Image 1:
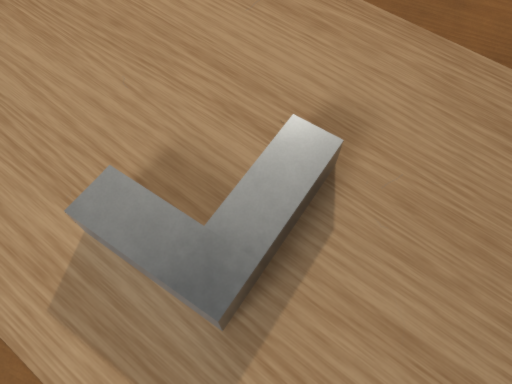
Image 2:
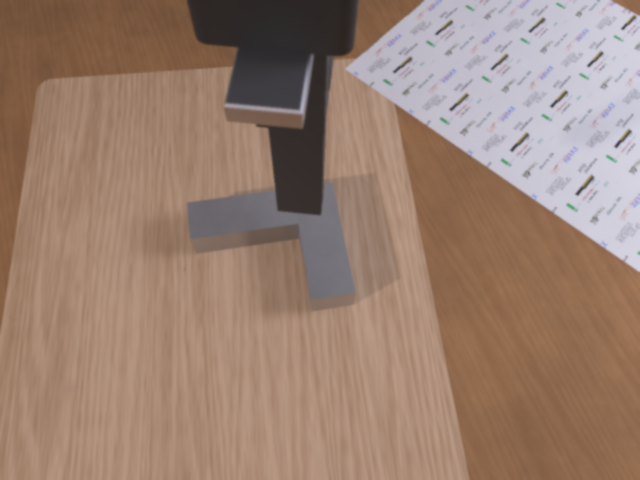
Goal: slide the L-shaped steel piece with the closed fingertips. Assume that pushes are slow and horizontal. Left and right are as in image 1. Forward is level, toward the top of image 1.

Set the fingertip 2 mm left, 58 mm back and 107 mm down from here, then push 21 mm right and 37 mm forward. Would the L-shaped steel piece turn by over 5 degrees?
Yes.
